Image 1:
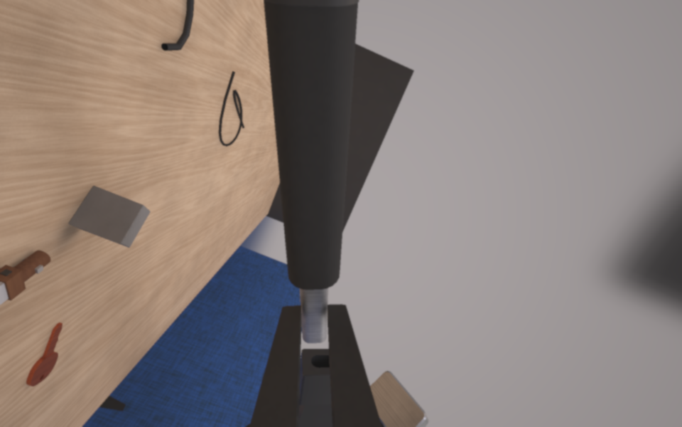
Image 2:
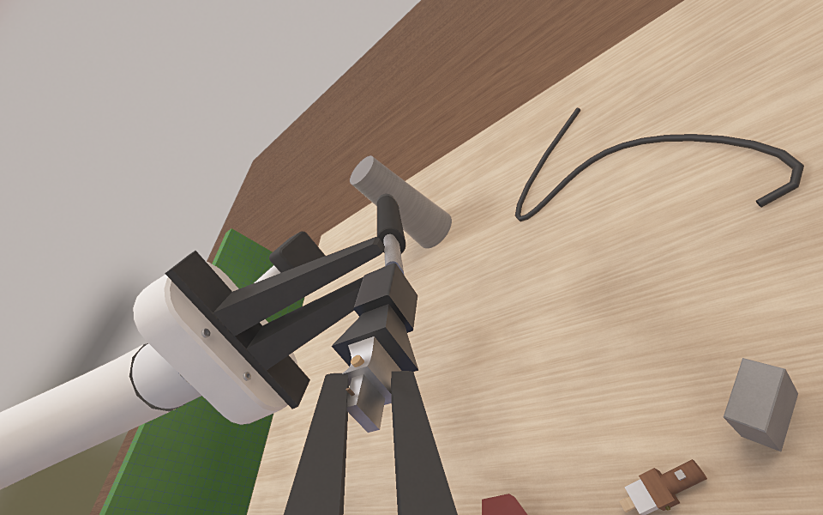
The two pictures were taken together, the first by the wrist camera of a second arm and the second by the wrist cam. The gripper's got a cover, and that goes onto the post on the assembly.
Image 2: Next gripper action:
Tilt the cover's back end 11° right and 14° closer to the camera, pivoting on its leading end. Turn it 3° counterclockwise, as seen from its back end. Shift the cover 2 mm right and 3 mm farther from the camera. Then slide it straight on.
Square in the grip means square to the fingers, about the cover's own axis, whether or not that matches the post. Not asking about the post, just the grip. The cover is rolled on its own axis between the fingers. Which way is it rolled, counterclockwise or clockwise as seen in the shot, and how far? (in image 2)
Counterclockwise, 32°
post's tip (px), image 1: (314, 335)
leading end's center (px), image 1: (322, 361)
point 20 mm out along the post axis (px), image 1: (314, 357)
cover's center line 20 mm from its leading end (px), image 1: (317, 389)
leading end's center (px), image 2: (391, 285)
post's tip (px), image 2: (394, 271)
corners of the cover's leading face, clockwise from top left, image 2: (362, 275), (395, 261), (418, 296), (387, 308)
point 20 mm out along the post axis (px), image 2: (396, 289)
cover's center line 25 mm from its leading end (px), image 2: (381, 328)
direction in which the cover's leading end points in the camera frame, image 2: [0.10, -0.57, 0.82]
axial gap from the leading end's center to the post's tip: 23 mm
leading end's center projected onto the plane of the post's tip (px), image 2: (389, 265)
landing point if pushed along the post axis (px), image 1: (323, 336)
